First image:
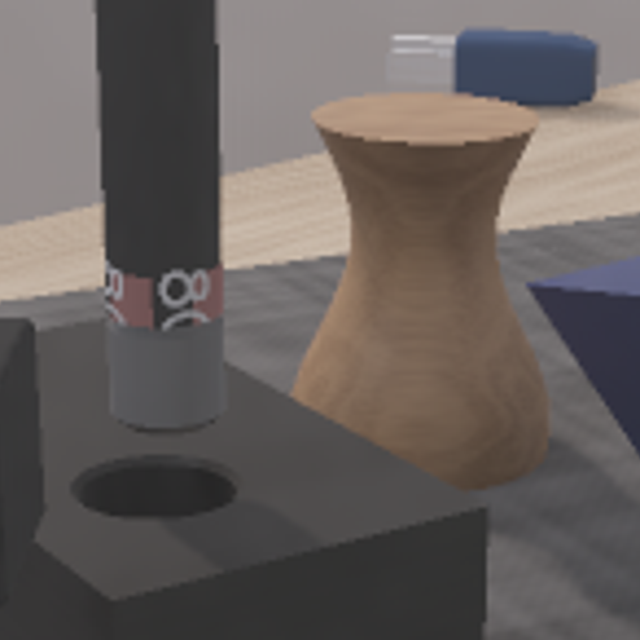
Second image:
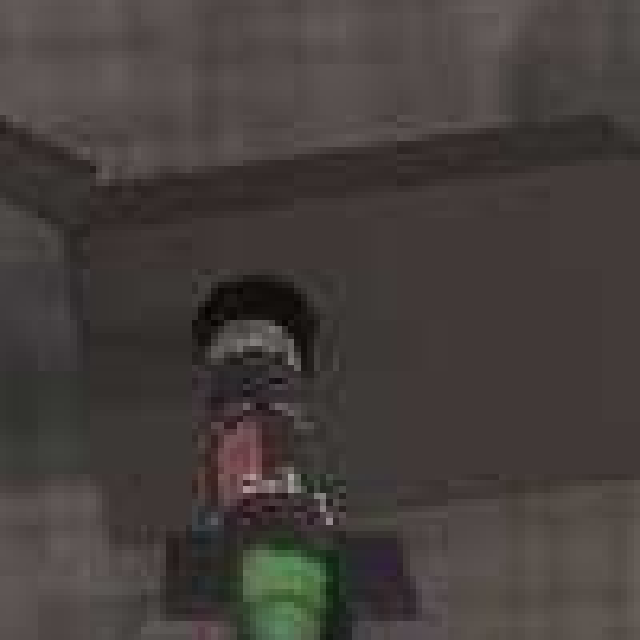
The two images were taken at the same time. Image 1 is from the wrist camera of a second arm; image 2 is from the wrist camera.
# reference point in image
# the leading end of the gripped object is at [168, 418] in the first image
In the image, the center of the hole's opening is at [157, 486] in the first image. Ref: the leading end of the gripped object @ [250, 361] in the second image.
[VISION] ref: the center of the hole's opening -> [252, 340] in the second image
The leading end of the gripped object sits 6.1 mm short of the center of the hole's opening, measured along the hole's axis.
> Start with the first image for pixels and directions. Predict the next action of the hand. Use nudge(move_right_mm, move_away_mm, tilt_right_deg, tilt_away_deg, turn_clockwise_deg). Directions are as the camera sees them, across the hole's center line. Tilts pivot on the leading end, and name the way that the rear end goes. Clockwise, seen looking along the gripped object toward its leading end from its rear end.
nudge(-1.0, 0.0, 0, 0, 0)

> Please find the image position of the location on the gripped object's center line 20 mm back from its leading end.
[161, 188]

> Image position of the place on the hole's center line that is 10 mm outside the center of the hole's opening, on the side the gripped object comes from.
[154, 375]

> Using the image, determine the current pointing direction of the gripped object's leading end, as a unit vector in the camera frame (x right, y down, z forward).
[-0.01, 0.95, 0.32]

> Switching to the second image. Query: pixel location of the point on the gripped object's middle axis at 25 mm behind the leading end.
[257, 419]

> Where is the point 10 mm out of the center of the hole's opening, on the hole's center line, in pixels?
[255, 361]

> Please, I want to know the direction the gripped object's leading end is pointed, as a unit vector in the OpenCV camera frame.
[0.00, -0.31, 0.95]

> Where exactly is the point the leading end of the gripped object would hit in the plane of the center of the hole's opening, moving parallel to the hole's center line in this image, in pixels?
[249, 348]

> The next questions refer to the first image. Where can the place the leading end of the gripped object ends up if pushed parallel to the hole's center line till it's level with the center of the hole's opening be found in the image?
[169, 485]

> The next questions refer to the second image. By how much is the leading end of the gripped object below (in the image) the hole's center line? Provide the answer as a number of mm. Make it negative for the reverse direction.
1.0

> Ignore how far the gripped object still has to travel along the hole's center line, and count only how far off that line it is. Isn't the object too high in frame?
No
